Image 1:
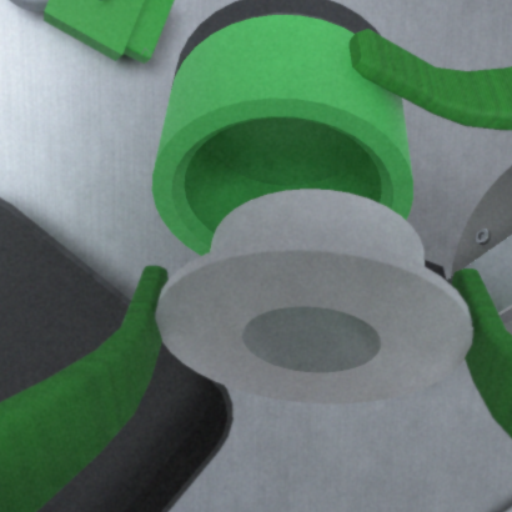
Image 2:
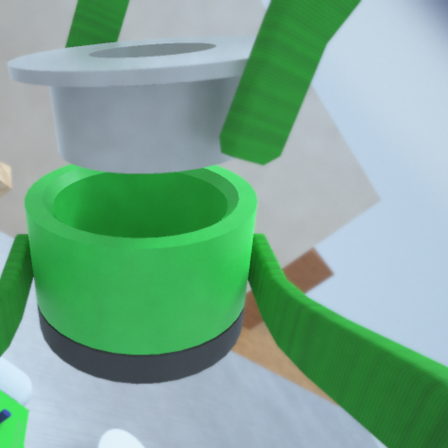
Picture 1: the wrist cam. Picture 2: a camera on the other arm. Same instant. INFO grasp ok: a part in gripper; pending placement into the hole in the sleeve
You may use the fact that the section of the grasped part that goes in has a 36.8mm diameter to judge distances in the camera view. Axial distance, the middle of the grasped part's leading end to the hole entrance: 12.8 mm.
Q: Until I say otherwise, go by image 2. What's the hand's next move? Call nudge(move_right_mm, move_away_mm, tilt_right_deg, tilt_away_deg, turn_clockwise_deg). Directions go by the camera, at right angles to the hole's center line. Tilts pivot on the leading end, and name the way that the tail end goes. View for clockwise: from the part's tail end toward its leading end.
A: nudge(-3.2, 5.5, 3, -2, 0)
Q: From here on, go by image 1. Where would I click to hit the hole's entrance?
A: (282, 202)
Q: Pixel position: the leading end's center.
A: (316, 259)
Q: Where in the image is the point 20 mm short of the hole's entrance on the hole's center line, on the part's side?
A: (278, 291)
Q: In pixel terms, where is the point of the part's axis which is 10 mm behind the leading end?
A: (313, 309)
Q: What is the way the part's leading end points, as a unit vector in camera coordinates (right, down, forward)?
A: [0.08, -0.81, 0.58]
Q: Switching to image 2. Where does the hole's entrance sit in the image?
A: (139, 191)
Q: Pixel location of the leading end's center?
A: (155, 140)
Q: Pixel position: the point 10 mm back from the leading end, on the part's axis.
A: (153, 86)
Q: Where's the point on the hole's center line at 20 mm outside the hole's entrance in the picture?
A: (139, 95)
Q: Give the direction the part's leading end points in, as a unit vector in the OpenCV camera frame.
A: [0.07, 0.90, 0.43]
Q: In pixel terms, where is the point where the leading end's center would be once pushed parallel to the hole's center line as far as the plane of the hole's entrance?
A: (155, 202)
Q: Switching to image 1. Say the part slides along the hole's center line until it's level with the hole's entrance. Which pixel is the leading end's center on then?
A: (316, 205)
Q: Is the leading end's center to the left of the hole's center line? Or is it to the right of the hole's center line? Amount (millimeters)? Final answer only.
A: 6.4 mm right
